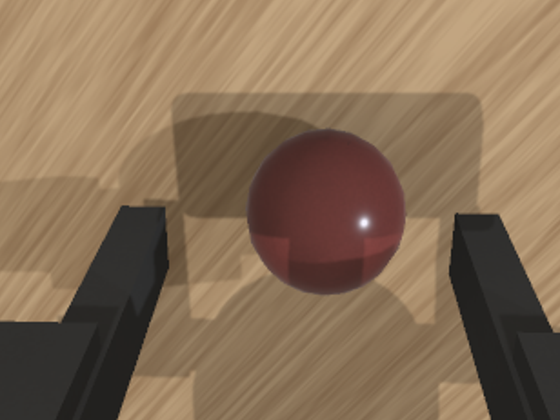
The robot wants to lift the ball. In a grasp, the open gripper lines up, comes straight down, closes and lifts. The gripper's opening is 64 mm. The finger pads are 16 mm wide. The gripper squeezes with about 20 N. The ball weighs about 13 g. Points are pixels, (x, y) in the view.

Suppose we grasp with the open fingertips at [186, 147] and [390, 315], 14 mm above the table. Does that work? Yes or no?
Yes
